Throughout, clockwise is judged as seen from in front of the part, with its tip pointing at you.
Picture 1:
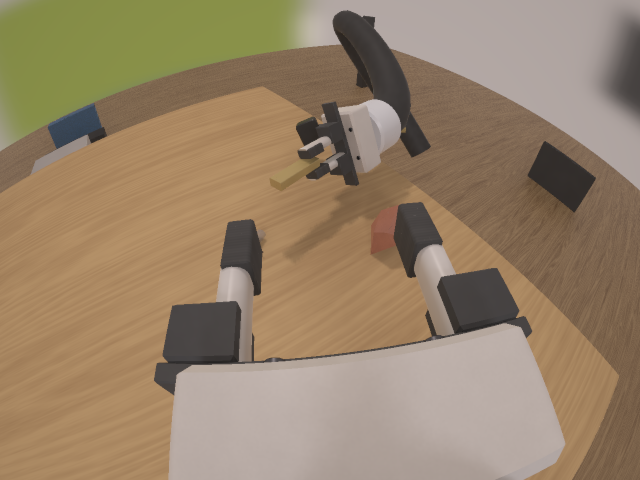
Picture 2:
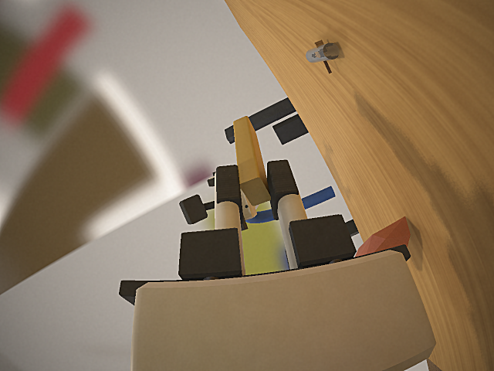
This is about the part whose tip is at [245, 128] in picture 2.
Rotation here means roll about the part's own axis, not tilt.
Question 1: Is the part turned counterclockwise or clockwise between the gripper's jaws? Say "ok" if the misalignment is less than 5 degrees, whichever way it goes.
clockwise
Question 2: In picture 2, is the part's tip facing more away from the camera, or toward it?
away
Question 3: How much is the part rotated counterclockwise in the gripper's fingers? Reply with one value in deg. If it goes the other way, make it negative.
-20
